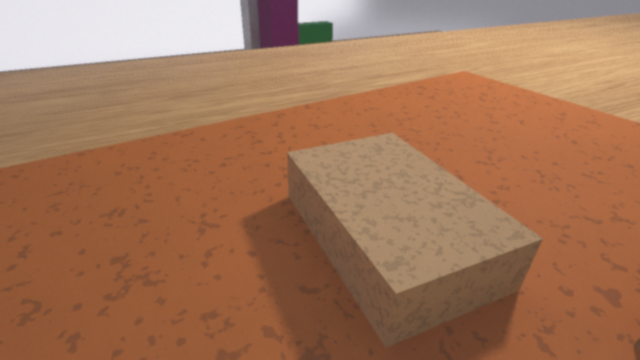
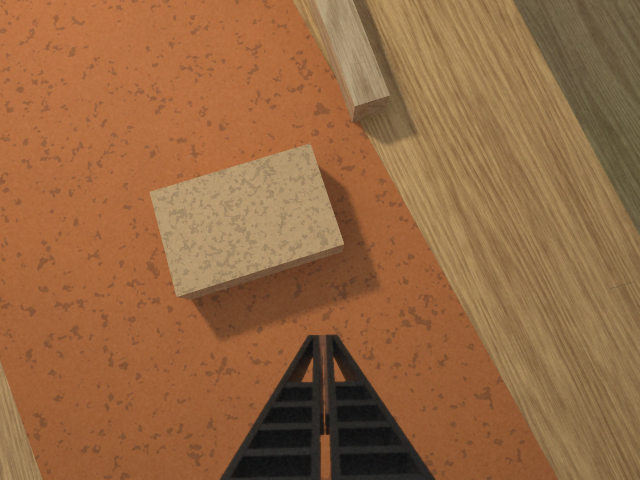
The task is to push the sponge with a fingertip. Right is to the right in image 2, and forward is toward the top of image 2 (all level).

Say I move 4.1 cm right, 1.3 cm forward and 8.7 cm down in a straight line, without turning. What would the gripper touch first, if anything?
Nothing
